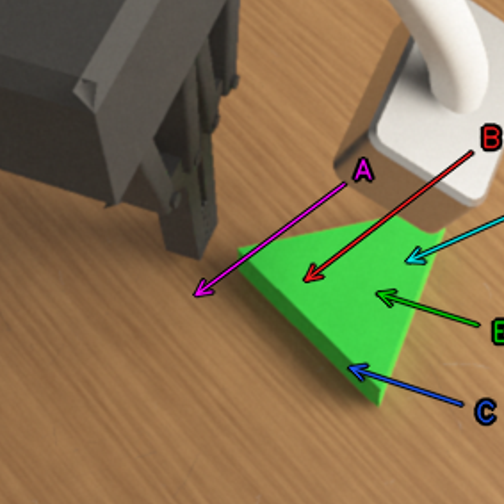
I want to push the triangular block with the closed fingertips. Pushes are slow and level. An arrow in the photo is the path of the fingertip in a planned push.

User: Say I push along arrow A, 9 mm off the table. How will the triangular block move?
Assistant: It slides, and turns counterclockwise by about 20° (seen from above).
